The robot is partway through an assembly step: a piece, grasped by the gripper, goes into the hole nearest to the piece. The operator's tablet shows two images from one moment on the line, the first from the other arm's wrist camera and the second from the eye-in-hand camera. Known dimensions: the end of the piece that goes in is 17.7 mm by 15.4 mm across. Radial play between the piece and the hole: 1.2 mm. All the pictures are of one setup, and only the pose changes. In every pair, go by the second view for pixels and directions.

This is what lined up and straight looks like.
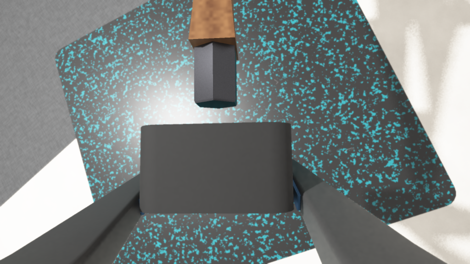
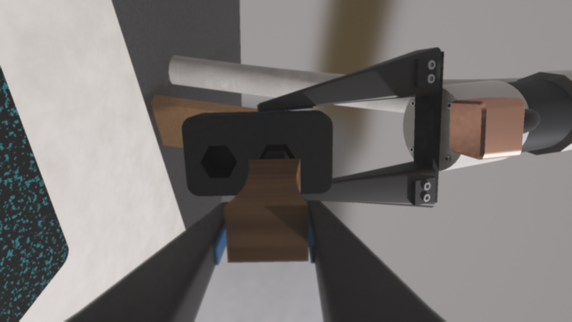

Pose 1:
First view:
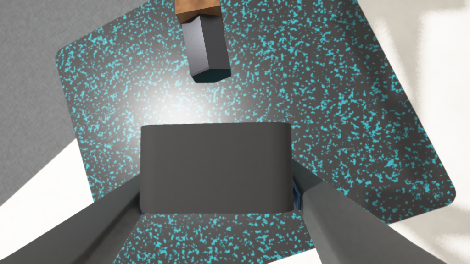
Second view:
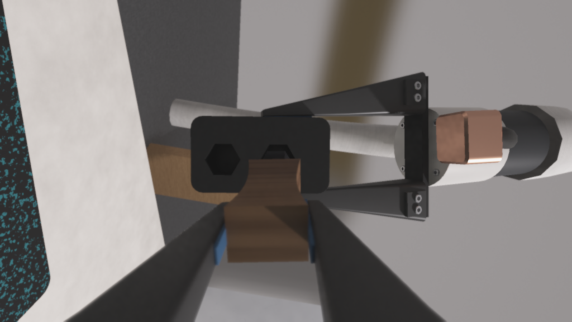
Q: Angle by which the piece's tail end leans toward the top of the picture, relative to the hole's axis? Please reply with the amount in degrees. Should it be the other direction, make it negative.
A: -10.0
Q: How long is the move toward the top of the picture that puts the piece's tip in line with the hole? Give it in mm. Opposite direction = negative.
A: 1.6
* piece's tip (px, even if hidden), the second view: (276, 165)

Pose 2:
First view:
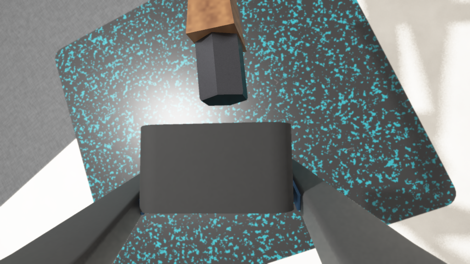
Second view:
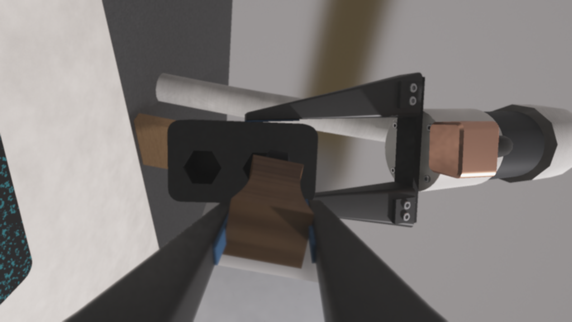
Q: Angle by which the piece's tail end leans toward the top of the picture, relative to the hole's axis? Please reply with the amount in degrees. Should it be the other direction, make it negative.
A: -4.8
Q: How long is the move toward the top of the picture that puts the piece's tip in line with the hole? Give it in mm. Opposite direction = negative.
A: -3.7
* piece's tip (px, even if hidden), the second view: (276, 165)

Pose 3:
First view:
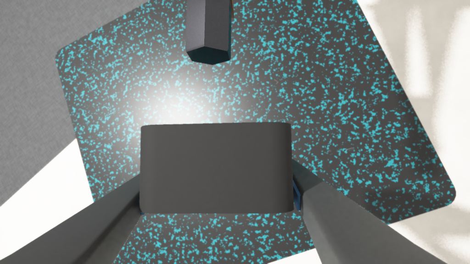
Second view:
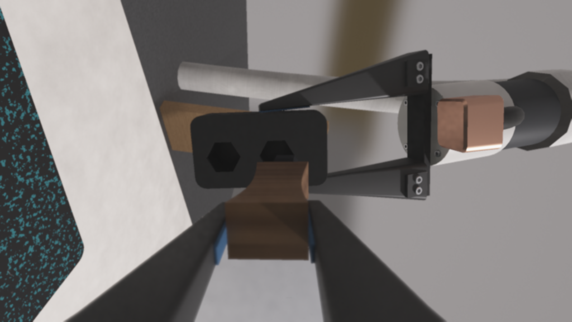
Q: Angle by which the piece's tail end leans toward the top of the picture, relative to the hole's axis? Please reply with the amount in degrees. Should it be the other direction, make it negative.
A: 1.3
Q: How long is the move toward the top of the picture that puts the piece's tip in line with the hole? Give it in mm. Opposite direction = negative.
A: 1.6
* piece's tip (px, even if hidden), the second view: (286, 169)

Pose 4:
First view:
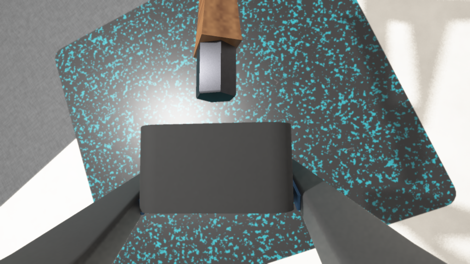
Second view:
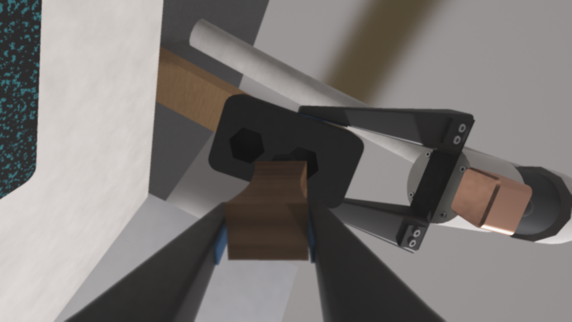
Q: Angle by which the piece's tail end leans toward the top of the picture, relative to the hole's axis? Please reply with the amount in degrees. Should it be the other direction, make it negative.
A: 1.6
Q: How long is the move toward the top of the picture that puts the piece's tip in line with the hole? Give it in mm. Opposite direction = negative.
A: -1.6
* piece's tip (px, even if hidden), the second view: (284, 168)

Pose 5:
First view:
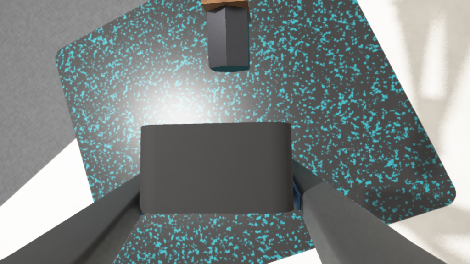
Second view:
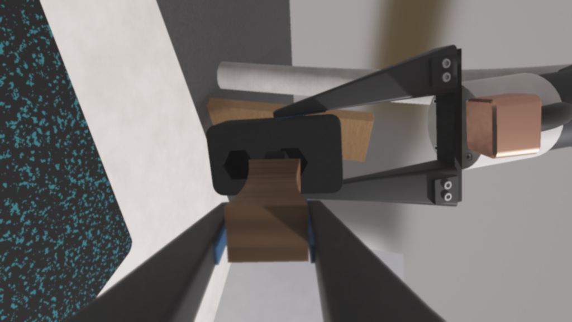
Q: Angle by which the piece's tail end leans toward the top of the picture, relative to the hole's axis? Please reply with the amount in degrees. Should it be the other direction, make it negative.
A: 0.8
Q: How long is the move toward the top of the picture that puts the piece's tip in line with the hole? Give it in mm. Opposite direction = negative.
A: -4.9
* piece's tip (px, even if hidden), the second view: (276, 165)
